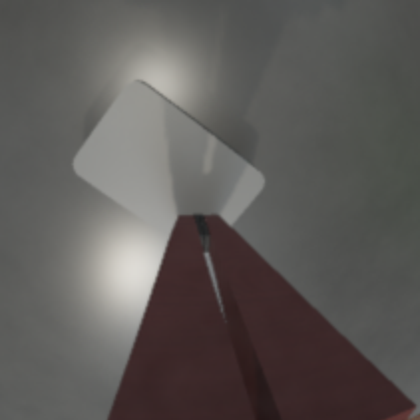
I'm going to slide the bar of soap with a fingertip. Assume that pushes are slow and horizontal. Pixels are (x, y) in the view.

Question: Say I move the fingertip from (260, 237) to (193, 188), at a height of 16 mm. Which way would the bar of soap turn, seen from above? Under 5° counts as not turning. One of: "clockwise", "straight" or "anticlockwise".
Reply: straight
